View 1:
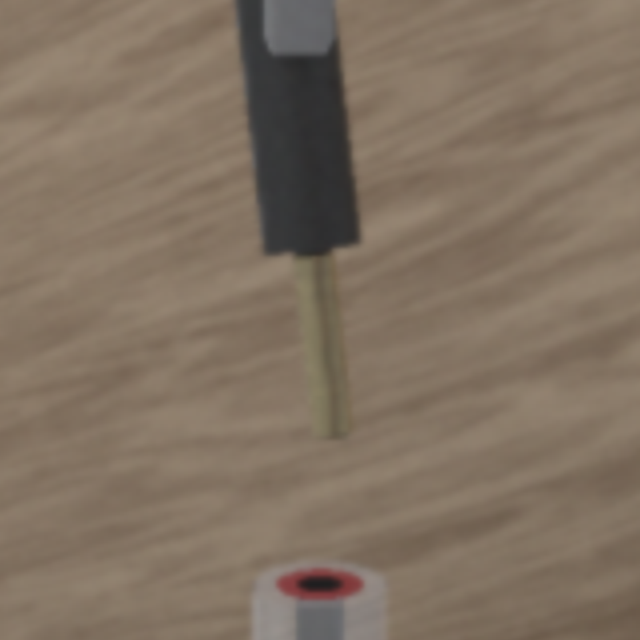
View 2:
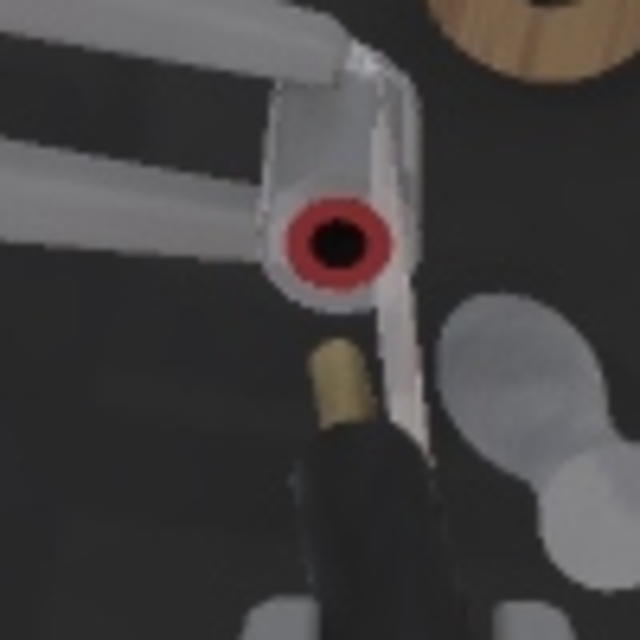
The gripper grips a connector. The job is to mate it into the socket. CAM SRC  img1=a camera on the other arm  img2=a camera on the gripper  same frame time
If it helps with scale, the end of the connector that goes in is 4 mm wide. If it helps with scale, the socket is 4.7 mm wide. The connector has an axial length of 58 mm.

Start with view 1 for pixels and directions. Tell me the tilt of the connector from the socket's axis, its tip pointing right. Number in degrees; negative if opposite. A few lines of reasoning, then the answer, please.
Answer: Tip at (334, 437)
30 mm back along its center line: (298, 121)
If it were straight, that would be at (334, 121)
The difference has a component of 36.8 px left
At about 10.81 px/mm, that's 36.8 / 10.81 = 3.4 mm
Its rear end leans asin(3.4 / 30) = 7° that way, so its tip points right
So: +7
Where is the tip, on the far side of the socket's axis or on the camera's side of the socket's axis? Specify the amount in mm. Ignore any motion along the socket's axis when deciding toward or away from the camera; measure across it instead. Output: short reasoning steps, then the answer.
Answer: View 1: tip at (334, 437), socket at (320, 584)
View 2: tip at (336, 360), socket at (338, 244)
Let g be the gap along the axis, d the offset away from view 1's camera, and s the offset to the right in view 1
s ≈ 1.4 mm
In view 1 it looks 13.9 mm out along the axis: 0.93 g + 0.36 d = 13.9
In view 2 it looks 0.2 mm across the axis (right is positive): 1.0 d - 0.02 s = 0.2
Solving: g = 14.9 mm, d = 0.2 mm
So: 0.2 mm to the far side
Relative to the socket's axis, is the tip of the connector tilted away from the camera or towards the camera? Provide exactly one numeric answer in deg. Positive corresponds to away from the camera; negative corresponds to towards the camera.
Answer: -6
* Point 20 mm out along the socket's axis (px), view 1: (320, 385)
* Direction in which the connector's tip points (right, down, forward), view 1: [0.11, 0.99, 0.01]
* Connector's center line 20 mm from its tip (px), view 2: (364, 492)
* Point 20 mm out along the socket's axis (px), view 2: (332, 383)
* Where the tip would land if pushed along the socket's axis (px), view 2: (340, 258)
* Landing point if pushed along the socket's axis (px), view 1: (334, 583)
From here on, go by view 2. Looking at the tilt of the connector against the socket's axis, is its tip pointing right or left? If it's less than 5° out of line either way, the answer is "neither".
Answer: Left
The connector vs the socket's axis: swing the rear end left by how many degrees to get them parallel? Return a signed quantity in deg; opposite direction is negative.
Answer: +6
